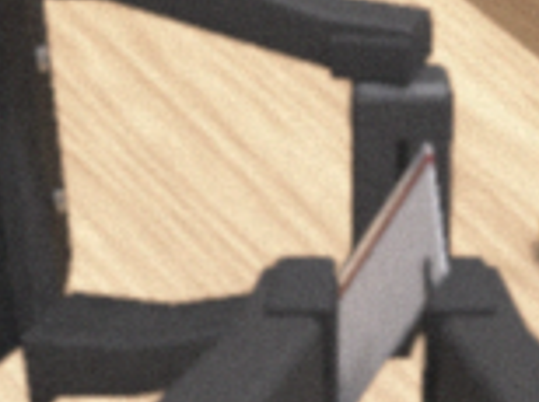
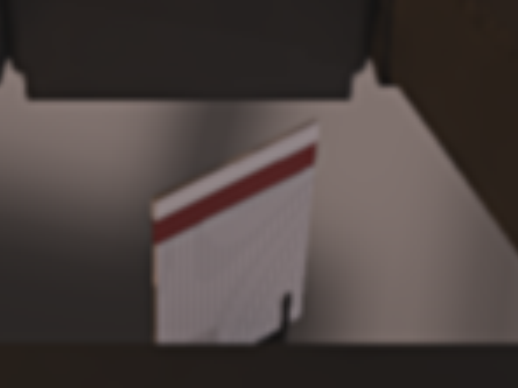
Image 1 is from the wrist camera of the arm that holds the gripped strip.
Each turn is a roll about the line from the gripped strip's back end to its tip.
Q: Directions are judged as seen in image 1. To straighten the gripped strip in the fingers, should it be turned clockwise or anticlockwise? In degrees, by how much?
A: Anticlockwise, 31 deg

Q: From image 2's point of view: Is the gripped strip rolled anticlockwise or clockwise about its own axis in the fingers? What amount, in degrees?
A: Anticlockwise, 31 deg

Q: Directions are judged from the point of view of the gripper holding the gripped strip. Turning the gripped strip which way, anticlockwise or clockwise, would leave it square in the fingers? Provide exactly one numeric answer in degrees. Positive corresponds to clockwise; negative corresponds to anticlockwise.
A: -31
